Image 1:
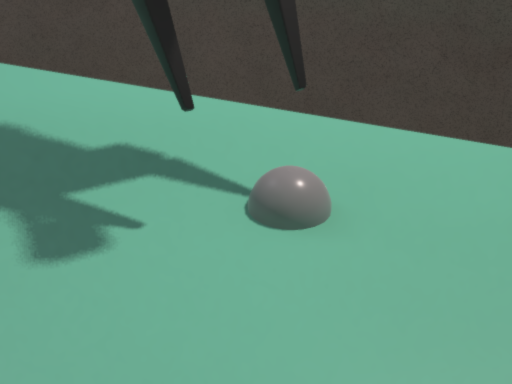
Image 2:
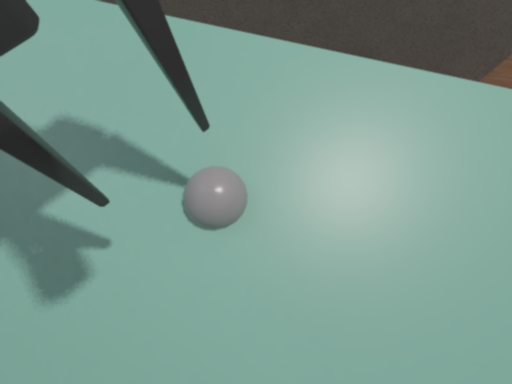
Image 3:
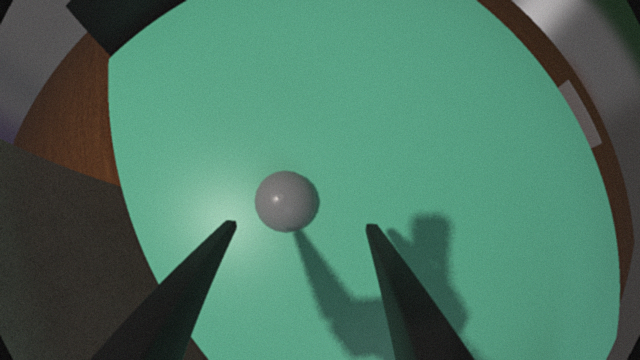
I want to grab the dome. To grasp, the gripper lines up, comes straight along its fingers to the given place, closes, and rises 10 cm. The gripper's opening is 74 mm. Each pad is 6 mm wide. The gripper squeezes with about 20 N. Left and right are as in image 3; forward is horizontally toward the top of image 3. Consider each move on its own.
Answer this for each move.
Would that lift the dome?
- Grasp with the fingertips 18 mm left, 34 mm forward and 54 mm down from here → No
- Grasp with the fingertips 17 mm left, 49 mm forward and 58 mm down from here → No
